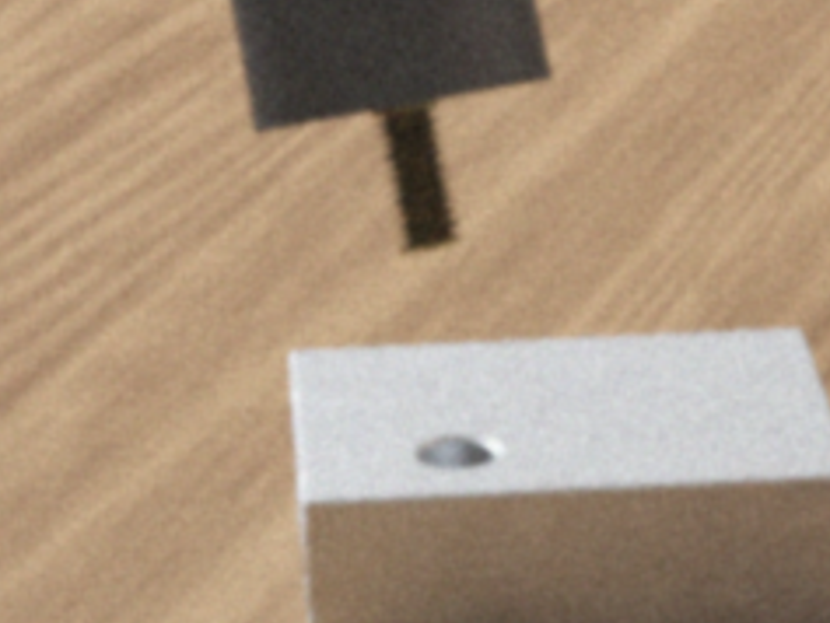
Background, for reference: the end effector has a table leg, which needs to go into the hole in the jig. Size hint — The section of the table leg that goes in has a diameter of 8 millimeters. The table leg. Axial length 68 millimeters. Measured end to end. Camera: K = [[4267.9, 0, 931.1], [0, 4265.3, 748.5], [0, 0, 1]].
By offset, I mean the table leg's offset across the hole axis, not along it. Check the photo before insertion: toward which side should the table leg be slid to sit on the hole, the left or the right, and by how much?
The right, 2 mm
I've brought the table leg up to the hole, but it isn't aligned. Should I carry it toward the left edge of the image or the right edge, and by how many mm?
The right edge, 2 mm
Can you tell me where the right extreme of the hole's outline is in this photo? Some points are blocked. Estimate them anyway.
(497, 450)
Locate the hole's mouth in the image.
(457, 452)
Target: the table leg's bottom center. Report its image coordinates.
(432, 249)
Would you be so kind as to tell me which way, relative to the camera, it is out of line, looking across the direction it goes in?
Toward the camera
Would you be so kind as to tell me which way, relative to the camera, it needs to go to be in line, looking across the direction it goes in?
Away from the camera
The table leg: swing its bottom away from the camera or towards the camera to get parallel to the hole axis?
Away
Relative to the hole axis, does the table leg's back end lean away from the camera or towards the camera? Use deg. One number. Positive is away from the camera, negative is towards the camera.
18
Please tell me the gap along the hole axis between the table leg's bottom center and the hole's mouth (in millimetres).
27 mm
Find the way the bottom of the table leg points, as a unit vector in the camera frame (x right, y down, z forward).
[0.18, 0.97, 0.17]
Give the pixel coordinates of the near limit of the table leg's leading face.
(431, 251)
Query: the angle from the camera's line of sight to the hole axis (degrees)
67°
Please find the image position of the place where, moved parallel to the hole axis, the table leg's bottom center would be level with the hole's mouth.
(441, 468)
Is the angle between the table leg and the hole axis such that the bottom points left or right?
Right
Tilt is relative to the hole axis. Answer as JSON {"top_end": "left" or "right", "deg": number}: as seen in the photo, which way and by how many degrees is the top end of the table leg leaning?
{"top_end": "left", "deg": 9}
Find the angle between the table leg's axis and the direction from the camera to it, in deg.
88°
